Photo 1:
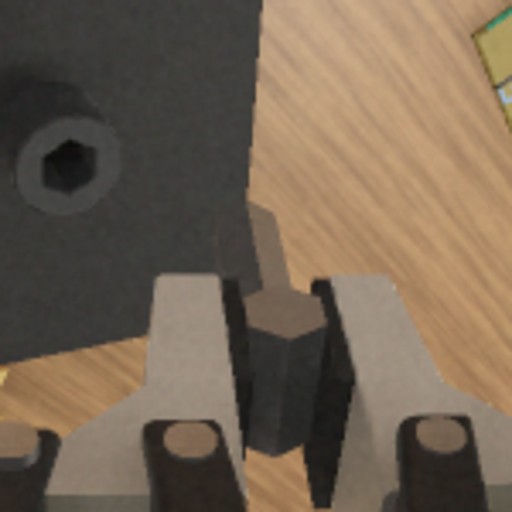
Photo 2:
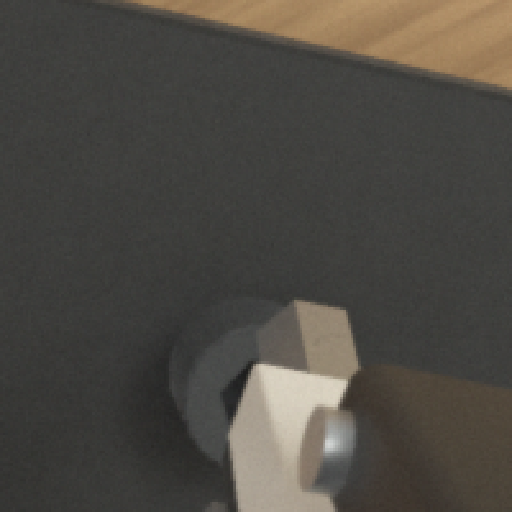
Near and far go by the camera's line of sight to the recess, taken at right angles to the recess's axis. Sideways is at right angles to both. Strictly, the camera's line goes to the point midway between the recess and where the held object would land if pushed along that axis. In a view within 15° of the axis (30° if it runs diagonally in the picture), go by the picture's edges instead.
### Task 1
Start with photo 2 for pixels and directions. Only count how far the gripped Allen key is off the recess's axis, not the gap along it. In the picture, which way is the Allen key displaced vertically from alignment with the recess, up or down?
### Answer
Up

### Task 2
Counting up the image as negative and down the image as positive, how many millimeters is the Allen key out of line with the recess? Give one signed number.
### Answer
-15 mm

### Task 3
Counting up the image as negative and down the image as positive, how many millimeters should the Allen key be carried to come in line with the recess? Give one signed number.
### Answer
+15 mm

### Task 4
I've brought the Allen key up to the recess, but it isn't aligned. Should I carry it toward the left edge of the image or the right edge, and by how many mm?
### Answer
The right edge, 2 mm

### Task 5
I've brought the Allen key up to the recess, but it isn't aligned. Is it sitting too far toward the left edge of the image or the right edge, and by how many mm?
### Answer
The left edge, 2 mm

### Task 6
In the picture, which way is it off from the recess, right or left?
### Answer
left

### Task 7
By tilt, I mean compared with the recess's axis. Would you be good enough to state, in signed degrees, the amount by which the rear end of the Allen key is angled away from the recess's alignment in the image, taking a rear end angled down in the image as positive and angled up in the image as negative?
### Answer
+17.4°

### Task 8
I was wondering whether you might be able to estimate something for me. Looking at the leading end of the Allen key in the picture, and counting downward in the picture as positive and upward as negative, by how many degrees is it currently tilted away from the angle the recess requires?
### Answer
-17.4°
